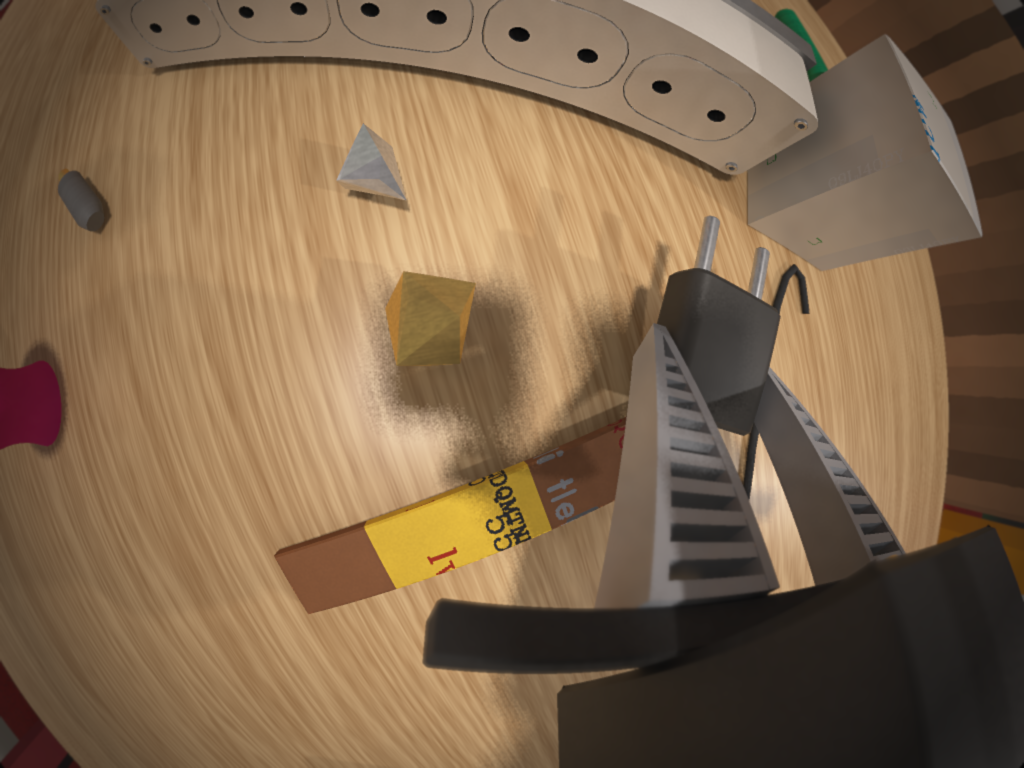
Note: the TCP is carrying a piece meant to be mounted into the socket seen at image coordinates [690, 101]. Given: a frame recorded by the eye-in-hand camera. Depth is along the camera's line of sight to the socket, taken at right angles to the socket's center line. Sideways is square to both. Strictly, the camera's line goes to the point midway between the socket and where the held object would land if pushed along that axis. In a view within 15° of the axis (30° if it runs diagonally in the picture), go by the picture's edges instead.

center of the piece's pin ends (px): (738, 234)
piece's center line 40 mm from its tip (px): (705, 380)
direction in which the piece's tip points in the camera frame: [0.29, -0.96, -0.08]
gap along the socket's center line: 38.5 mm
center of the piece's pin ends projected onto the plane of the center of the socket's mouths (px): (738, 127)
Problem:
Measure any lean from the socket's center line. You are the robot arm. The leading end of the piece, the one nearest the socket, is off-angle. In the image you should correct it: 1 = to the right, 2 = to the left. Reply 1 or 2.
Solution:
2
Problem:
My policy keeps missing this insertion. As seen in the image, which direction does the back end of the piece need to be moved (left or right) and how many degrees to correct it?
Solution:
Right, 6 degrees
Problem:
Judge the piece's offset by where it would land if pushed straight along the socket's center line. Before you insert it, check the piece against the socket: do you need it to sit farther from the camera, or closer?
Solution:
Closer
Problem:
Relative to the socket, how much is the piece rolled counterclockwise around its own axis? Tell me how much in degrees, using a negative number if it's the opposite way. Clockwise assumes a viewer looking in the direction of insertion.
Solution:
0
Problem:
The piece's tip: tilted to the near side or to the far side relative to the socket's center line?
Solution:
near side
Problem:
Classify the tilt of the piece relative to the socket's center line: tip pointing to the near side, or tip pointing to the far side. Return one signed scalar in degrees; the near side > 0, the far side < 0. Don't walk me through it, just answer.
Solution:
3
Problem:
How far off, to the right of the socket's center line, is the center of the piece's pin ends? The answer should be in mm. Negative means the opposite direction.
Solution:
14.4
